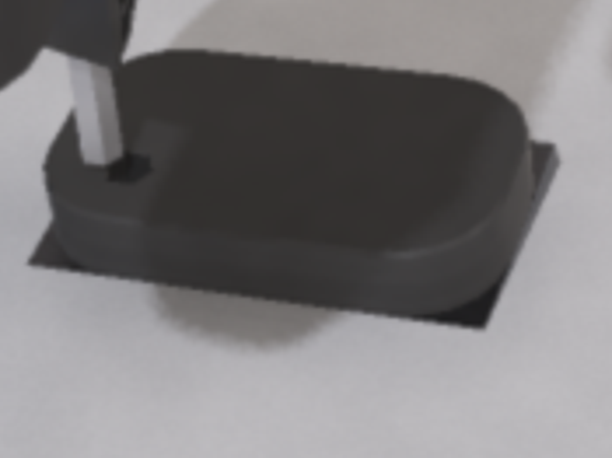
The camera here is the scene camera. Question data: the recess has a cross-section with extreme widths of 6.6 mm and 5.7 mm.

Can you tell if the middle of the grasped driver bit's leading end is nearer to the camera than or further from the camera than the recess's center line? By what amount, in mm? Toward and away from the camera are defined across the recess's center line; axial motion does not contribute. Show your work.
Tip at (102, 153), recess at (128, 167)
Gap along the axis ≈ 1.7 mm
Pushed straight in, it lands at (104, 163)
Its miss has a component of 8.0 px further from the camera
Scale that way ≈ 4.99 px/mm
Offset = 8.0 / 4.99 = 1.6 mm
Answer: Further, 1.6 mm
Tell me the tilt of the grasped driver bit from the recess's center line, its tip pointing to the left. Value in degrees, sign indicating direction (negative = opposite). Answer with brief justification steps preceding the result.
Tip at (102, 153)
10 mm back along its center line: (92, 90)
If it were straight, that would be at (89, 91)
The difference has a component of 3.4 px to the right
At about 8.11 px/mm, that's 3.4 / 8.11 = 0.4 mm
Its rear end leans asin(0.4 / 10) = 2° that way, so its tip points to the left
Answer: 2
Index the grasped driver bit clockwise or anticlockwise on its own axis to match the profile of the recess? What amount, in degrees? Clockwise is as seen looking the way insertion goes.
Unclear from this view: probably between 18° clockwise and 11° anticlockwise. A closer look or another angle would help.
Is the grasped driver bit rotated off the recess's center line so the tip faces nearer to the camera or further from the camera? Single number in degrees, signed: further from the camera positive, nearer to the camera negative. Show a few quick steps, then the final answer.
Tip at (102, 153)
10 mm back along its center line: (92, 90)
If it were straight, that would be at (89, 91)
The difference has a component of 0.6 px further from the camera
At about 4.89 px/mm, that's 0.6 / 4.89 = 0.1 mm
Its rear end leans asin(0.1 / 10) = 1° that way, so its tip points nearer to the camera
Answer: -1
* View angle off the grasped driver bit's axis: 52°
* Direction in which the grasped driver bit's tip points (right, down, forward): [0.13, 0.79, 0.60]
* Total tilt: 3°
